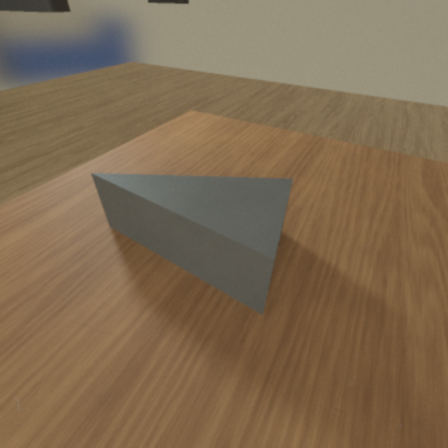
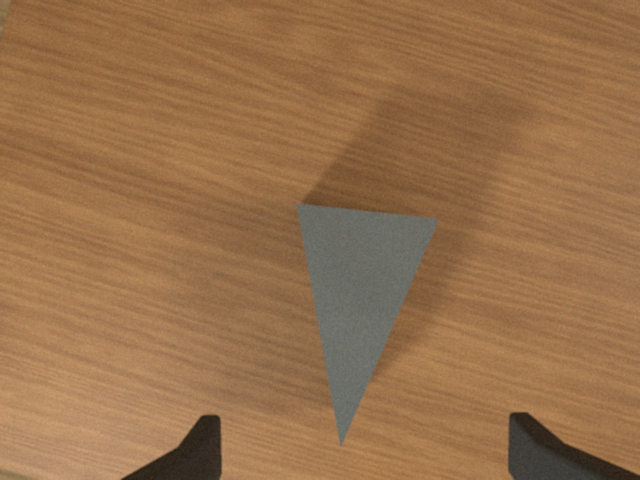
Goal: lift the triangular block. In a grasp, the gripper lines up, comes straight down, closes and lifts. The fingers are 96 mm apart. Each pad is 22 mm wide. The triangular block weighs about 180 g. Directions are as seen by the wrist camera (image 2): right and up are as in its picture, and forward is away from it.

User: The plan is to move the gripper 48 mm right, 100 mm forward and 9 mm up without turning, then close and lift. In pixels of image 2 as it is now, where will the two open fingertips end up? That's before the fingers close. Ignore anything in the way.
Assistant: (347, 349) and (523, 348)

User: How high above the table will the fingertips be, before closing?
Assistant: 28 mm

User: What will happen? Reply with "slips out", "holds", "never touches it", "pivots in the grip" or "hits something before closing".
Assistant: hits something before closing
